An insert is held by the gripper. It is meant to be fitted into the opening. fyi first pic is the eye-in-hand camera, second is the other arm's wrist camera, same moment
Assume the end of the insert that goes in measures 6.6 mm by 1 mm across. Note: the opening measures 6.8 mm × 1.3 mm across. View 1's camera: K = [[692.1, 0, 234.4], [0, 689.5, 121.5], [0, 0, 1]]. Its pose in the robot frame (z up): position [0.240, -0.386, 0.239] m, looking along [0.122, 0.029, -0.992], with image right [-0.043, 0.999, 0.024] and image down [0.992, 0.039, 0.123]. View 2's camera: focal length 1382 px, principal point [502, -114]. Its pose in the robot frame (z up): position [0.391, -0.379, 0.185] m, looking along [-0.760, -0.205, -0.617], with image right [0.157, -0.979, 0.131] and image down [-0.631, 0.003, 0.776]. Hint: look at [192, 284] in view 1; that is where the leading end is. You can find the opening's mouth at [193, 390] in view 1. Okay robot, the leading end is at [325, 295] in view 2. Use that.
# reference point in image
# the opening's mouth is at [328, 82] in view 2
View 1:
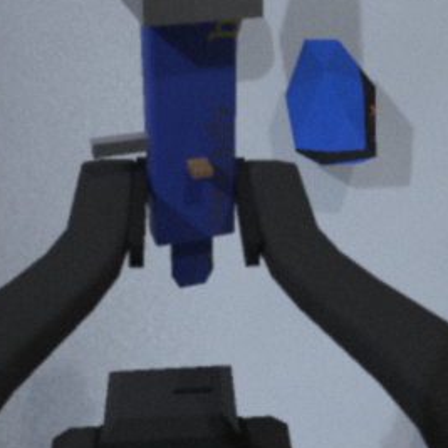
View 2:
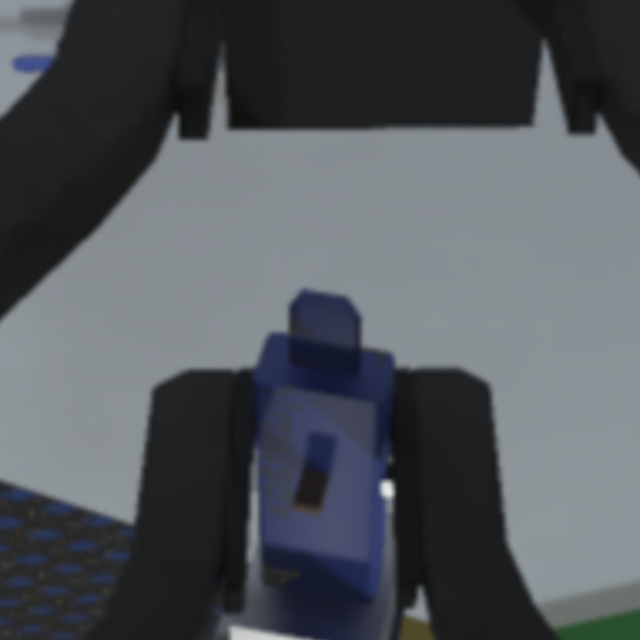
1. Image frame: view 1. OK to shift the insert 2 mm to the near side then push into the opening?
No. That move goes the wrong way. Turn the insert 14° clockwise, as seen from its tail end. Shift the insert 2 mm to the far side. Then push it straight in.
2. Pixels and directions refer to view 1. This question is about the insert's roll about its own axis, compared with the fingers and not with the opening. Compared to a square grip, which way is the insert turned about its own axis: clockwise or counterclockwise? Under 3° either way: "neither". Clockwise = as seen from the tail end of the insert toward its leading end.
counterclockwise
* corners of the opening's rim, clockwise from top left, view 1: [173, 389], [213, 386], [213, 392], [173, 394]
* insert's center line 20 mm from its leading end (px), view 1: [190, 167]
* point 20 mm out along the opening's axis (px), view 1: [192, 292]
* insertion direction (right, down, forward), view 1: [-0.01, 0.92, 0.39]
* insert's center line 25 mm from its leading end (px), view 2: [323, 467]
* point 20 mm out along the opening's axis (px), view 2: [326, 257]
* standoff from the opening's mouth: 23 mm
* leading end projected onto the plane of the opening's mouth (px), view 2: [326, 97]
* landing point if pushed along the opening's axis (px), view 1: [194, 398]
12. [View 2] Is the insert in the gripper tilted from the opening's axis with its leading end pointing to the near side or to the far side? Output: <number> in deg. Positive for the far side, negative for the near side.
0
